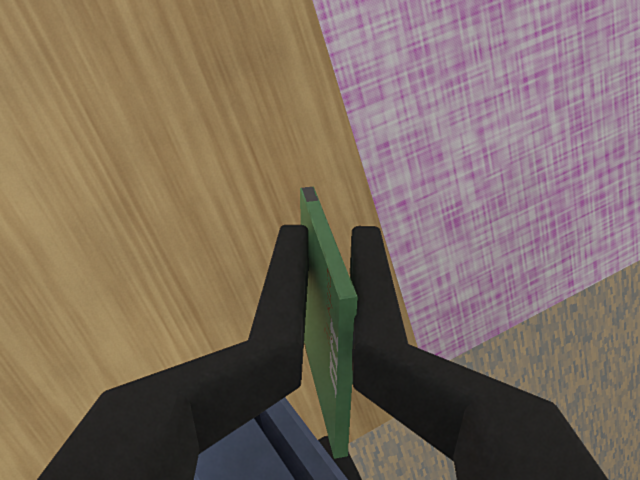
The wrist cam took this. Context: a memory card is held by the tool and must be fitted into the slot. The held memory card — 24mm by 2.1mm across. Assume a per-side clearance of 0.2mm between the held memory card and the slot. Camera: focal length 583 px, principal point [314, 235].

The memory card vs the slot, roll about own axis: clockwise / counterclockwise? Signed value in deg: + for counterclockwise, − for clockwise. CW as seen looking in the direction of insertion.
-19.8
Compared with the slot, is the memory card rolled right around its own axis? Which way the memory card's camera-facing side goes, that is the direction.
no
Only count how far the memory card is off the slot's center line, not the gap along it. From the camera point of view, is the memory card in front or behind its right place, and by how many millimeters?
Behind, 3 mm
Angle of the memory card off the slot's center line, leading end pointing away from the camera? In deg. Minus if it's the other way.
3.5
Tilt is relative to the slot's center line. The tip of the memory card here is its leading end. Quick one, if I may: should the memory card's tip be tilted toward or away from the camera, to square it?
Toward
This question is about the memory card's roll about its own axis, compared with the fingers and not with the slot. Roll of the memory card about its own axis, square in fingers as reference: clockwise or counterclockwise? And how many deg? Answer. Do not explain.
counterclockwise, 13.8°
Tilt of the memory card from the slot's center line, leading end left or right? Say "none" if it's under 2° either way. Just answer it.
left
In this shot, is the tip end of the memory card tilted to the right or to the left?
It's tilted to the left.
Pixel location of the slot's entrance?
[281, 446]
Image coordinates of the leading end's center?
[323, 392]
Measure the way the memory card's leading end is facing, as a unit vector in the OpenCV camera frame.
[0.00, 0.80, 0.60]
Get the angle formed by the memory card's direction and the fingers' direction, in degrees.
90.0°
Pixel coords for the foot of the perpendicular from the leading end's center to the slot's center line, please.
[275, 419]
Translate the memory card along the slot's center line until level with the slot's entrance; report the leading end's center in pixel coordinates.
[327, 420]
